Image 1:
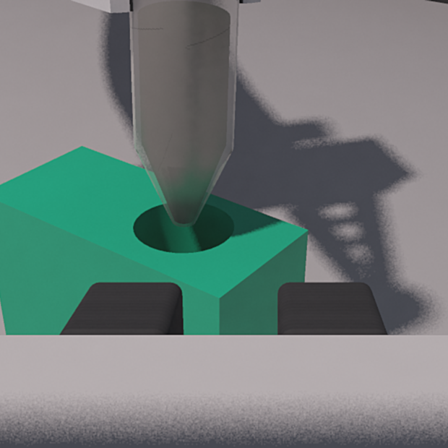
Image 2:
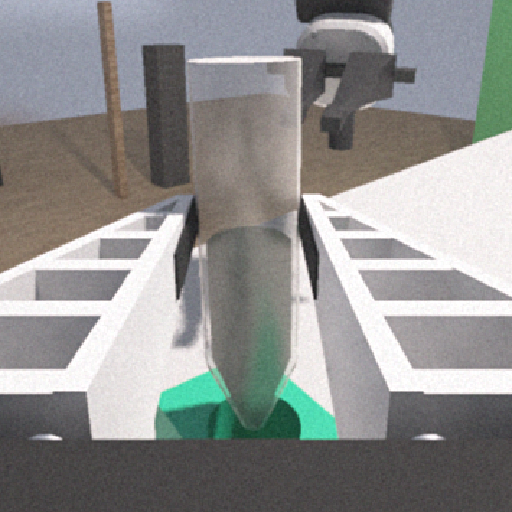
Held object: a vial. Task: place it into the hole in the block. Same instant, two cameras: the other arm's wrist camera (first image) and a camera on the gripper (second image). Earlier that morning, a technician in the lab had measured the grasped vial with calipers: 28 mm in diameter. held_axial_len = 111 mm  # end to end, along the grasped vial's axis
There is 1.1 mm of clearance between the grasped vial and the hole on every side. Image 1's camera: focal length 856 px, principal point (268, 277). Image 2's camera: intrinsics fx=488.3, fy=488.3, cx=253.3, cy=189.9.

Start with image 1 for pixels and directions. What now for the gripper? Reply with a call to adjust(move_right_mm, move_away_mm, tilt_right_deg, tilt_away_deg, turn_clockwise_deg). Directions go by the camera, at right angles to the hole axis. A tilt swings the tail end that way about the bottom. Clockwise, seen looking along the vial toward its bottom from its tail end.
adjust(0.0, -0.5, -1, 1, 0)
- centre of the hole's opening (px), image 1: (183, 226)
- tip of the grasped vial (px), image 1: (183, 221)
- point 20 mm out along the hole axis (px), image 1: (182, 165)
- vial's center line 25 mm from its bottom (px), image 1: (184, 144)
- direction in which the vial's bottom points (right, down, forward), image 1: [-0.06, 0.82, 0.57]
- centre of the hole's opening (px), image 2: (253, 425)
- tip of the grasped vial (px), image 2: (253, 422)
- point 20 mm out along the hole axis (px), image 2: (253, 372)
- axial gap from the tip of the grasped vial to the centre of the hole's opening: 1.5 mm
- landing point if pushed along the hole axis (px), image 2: (253, 426)
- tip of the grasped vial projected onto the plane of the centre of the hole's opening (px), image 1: (183, 225)
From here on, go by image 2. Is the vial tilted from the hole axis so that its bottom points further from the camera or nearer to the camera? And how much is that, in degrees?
nearer, 0.9°
